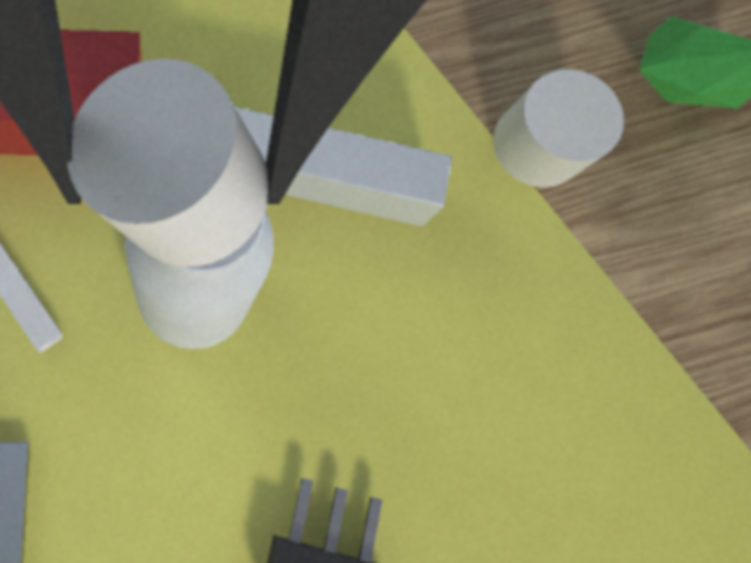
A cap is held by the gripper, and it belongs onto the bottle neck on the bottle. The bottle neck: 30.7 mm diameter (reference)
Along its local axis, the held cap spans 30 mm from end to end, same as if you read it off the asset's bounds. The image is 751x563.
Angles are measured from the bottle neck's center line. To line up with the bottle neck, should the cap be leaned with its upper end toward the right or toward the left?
Its upper end should be leaned toward the right.
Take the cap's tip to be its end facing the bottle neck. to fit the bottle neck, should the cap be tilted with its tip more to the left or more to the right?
left
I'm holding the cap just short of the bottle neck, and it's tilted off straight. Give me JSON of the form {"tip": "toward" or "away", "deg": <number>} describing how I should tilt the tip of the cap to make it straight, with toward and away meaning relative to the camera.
{"tip": "away", "deg": 2}
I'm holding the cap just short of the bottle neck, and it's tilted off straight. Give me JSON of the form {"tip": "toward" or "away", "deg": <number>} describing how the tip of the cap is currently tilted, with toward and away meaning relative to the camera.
{"tip": "toward", "deg": 2}
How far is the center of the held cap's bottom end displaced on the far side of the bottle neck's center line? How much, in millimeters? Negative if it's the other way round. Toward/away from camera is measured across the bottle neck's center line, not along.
-0.6
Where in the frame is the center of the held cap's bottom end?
(194, 192)
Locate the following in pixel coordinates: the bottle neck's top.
(203, 210)
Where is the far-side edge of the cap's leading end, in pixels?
(202, 122)
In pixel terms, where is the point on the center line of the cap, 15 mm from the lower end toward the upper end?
(173, 167)
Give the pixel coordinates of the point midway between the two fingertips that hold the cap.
(173, 188)
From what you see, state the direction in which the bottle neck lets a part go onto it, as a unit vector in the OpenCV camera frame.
[0.00, 0.27, 0.96]
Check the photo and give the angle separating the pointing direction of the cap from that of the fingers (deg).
21
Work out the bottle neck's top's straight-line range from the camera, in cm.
20.4 cm
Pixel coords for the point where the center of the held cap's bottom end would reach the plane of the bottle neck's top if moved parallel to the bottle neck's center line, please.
(193, 212)
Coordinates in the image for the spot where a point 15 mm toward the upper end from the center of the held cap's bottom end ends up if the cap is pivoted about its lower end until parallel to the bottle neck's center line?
(196, 171)
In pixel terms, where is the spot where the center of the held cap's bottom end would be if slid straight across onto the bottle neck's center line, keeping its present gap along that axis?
(205, 191)
